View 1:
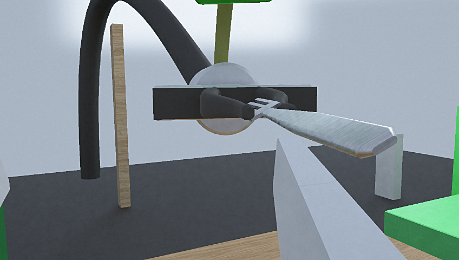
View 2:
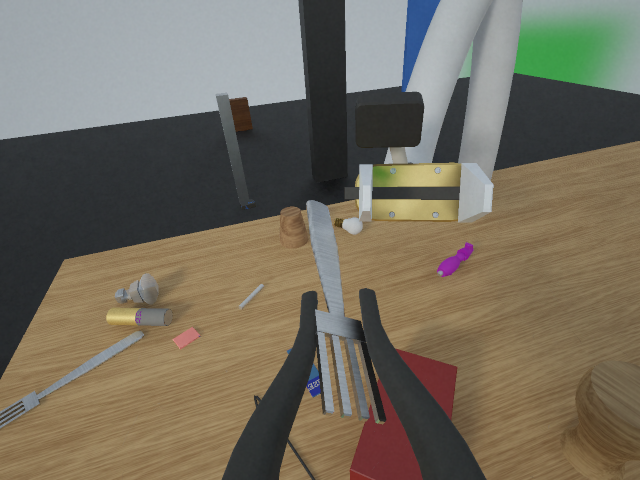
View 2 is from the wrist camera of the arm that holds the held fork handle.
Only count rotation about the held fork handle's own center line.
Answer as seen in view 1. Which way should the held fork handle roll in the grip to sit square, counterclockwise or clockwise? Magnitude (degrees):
27° clockwise
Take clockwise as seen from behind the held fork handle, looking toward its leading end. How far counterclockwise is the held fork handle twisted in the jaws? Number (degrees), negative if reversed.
-27
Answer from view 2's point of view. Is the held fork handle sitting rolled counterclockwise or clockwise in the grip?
clockwise
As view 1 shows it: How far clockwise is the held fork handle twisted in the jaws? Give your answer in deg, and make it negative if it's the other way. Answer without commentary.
-27
